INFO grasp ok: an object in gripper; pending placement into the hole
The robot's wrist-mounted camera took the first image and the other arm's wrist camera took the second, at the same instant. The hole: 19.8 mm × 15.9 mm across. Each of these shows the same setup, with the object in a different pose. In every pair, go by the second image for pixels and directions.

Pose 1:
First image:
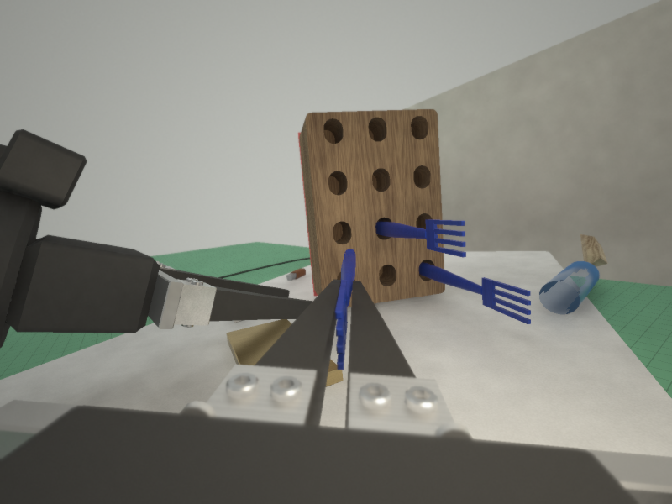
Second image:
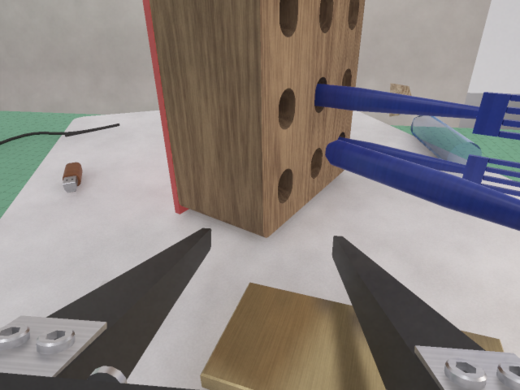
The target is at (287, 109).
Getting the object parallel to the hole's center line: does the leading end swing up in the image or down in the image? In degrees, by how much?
6 deg down
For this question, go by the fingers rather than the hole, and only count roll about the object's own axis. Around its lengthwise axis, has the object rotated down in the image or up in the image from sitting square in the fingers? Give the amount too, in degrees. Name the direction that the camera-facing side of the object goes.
4 deg down
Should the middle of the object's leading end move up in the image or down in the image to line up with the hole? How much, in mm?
15.6 mm up
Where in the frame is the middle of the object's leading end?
(328, 150)
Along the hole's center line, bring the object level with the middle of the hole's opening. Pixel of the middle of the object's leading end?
(286, 141)
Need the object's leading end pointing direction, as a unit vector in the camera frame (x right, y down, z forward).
[-0.65, -0.36, 0.67]

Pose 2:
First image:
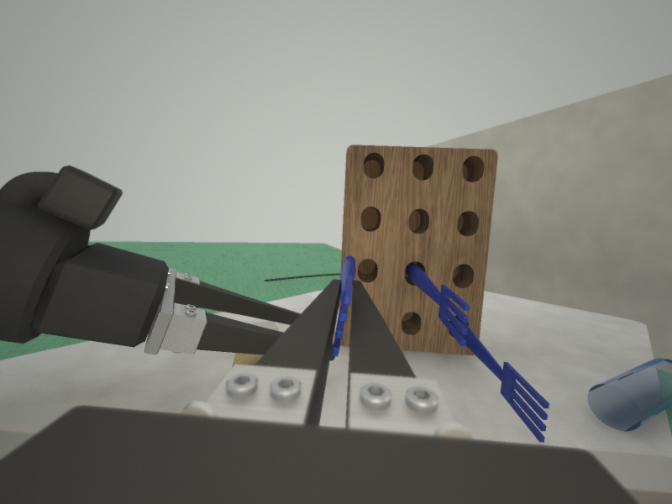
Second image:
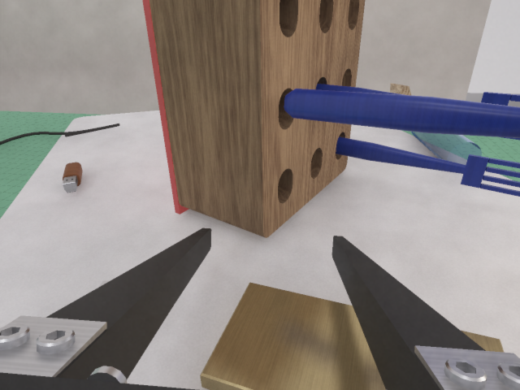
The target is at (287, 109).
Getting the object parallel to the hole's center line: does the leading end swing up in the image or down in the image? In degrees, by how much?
2 deg up
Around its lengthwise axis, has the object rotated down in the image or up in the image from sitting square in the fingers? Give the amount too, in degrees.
10 deg up
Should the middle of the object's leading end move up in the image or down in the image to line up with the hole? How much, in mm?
2.9 mm down
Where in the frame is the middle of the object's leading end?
(287, 102)
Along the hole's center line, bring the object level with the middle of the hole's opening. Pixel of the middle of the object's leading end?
(270, 100)
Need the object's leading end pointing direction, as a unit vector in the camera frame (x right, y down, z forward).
[-0.83, -0.22, 0.52]

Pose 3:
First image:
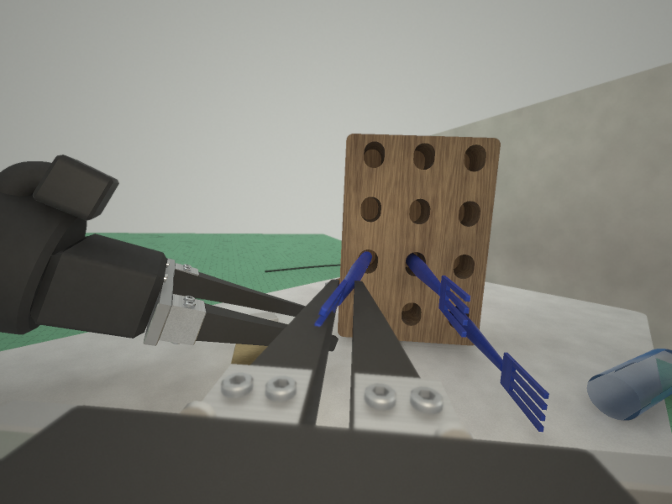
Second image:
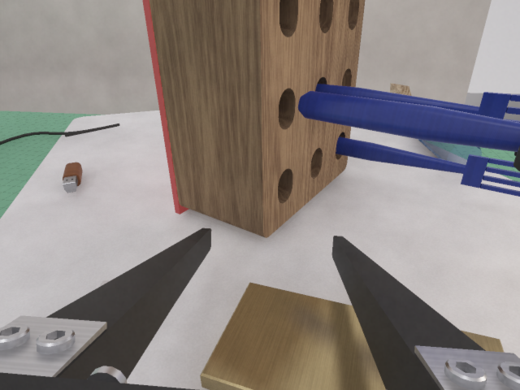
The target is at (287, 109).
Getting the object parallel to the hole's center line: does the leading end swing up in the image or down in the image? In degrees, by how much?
1 deg down
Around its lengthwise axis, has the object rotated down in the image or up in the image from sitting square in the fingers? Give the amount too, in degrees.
19 deg up
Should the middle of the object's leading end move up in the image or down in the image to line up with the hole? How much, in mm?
3.5 mm down
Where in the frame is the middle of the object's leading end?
(301, 103)
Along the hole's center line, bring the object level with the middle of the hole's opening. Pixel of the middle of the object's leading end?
(285, 101)
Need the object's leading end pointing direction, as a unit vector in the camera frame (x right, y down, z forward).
[-0.74, -0.29, 0.61]

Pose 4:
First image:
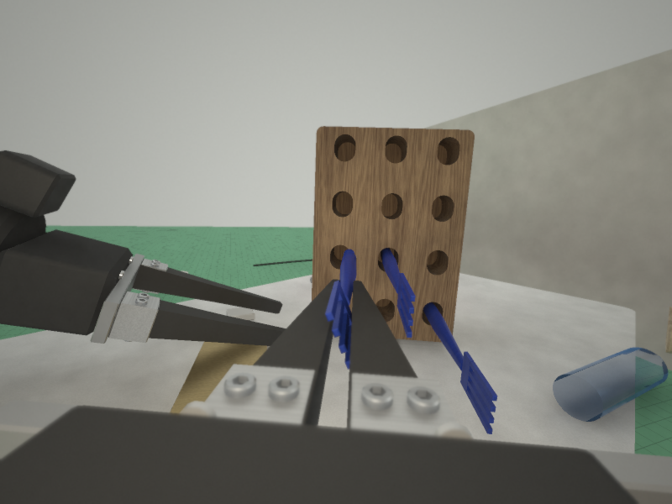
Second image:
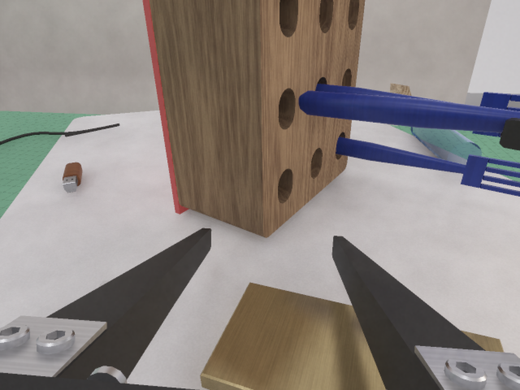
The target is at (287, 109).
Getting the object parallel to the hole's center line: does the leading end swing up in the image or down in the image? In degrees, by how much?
2 deg up
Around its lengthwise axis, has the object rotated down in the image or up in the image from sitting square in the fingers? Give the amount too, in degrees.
24 deg down
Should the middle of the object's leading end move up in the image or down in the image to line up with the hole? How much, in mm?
4.3 mm down
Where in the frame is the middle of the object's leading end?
(301, 102)
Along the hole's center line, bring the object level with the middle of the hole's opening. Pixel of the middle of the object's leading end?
(295, 101)
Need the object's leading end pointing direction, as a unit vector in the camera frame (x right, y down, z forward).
[-0.83, -0.22, 0.51]

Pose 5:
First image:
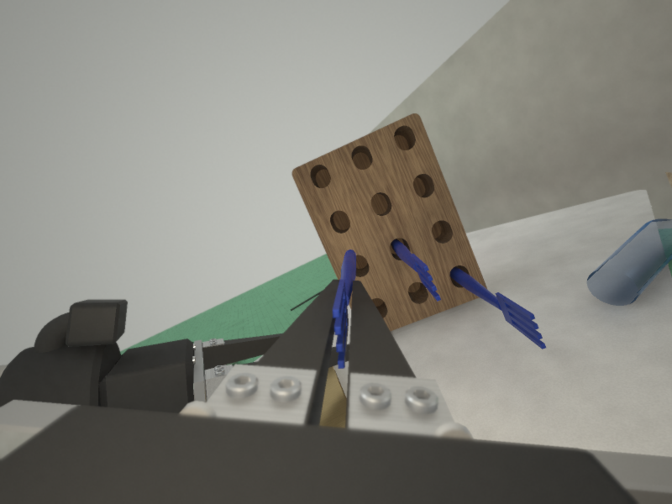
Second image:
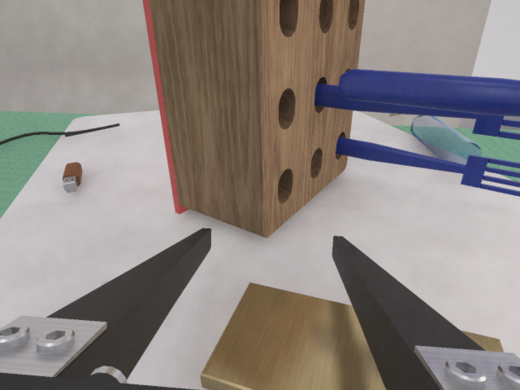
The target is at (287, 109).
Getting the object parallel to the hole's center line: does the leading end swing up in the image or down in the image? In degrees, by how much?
0 deg
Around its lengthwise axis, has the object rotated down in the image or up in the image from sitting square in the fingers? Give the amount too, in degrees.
8 deg down
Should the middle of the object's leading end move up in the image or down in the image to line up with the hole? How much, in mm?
13.9 mm down
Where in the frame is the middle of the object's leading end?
(341, 83)
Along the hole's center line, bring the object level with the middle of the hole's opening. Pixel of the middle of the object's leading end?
(286, 78)
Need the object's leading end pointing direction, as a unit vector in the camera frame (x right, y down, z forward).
[-0.82, -0.25, 0.51]

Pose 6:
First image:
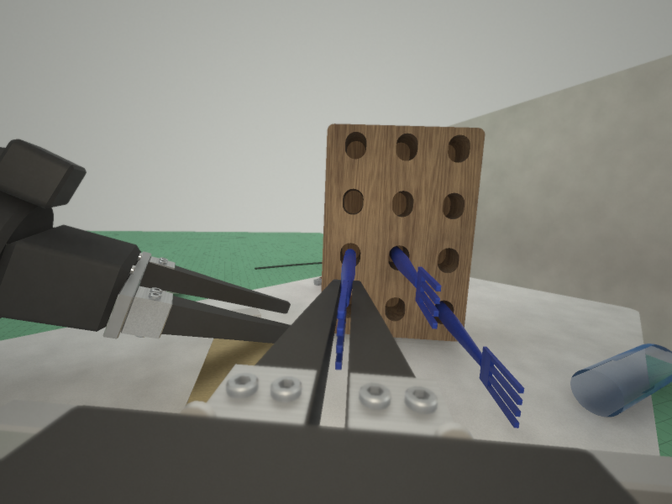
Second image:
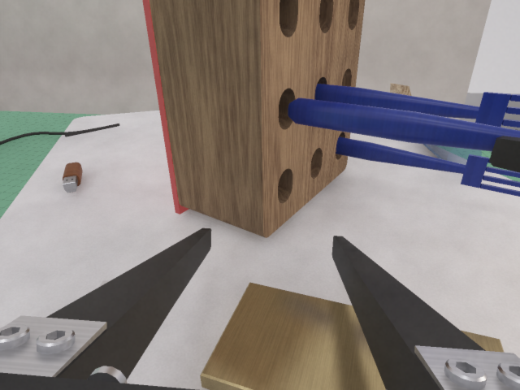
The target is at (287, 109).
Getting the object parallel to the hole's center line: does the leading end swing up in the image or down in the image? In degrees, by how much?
0 deg
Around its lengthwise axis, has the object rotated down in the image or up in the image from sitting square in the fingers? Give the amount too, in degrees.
0 deg
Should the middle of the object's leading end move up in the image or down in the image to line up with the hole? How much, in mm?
0.0 mm
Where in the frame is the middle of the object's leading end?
(290, 109)
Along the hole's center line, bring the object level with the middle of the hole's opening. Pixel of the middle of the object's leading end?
(287, 109)
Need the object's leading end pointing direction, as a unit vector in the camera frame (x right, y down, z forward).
[-0.82, -0.25, 0.51]
